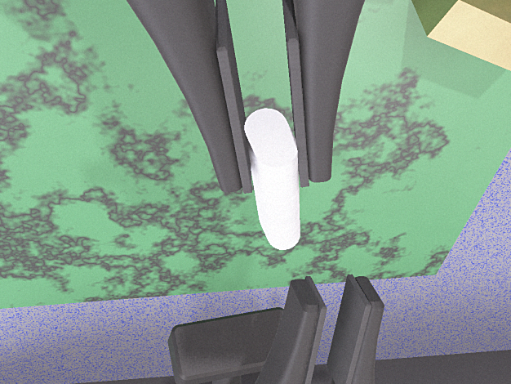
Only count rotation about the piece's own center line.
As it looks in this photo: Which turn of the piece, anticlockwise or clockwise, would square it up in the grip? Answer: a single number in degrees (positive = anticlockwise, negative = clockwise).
-18
